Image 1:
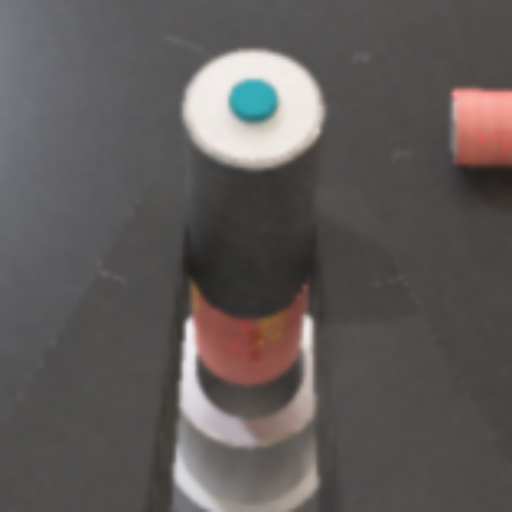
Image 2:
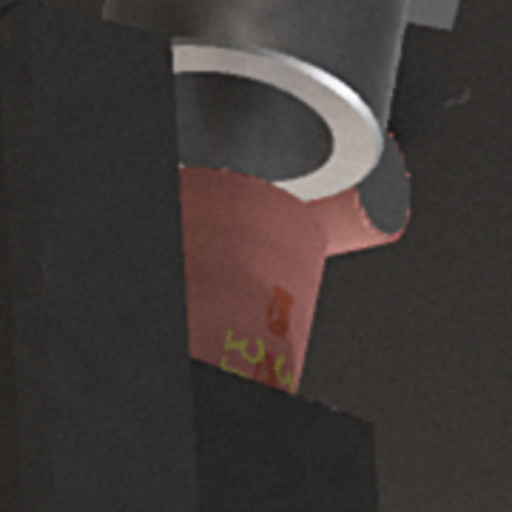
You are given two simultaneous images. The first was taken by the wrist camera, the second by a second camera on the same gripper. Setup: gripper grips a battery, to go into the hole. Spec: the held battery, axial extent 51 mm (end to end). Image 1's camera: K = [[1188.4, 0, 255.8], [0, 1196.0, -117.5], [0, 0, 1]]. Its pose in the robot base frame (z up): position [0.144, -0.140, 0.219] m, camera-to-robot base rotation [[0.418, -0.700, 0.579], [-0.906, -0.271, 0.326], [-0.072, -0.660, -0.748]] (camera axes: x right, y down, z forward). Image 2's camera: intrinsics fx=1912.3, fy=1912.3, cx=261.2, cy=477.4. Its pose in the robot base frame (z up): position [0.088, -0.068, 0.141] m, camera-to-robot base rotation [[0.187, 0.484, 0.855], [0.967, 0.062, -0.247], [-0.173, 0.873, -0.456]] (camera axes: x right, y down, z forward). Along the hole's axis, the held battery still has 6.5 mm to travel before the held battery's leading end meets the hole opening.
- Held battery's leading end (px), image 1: [248, 331]
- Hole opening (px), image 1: [250, 363]
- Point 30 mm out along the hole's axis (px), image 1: [252, 243]
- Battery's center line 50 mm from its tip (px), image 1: [253, 104]
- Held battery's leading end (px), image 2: [228, 217]
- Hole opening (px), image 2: [231, 129]
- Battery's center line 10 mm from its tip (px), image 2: [198, 345]
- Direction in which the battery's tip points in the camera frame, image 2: [0.20, -0.91, 0.35]
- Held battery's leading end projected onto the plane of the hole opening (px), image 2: [245, 137]
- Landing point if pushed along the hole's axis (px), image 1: [248, 354]
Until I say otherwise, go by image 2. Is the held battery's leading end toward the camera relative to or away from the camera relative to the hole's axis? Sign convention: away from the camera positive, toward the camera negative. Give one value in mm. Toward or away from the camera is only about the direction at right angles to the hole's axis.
1
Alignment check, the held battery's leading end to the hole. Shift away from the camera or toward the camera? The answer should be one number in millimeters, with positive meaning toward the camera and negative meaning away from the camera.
1
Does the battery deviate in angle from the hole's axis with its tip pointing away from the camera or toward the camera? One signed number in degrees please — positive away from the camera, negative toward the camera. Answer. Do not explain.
1.1
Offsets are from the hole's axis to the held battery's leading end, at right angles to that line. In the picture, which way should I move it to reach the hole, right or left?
left
